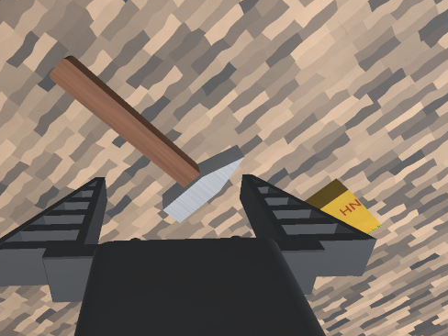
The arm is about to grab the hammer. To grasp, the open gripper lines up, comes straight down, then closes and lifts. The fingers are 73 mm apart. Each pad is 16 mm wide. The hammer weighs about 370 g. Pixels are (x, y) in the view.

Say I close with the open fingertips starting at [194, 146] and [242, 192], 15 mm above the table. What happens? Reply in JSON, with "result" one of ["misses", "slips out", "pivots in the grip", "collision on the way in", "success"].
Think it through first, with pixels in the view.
Way in: clear.
The fingers overlap it by 10 mm from their tips.
Width at the pads: 20 mm
Once gripped, the pads press on it about 15° from head-on.
Weight: about 370 g
Center of mass: [191, 180], 30 mm horizontally from the middle of where it's gripped
The pads can hold that.
Answer: {"result": "success"}
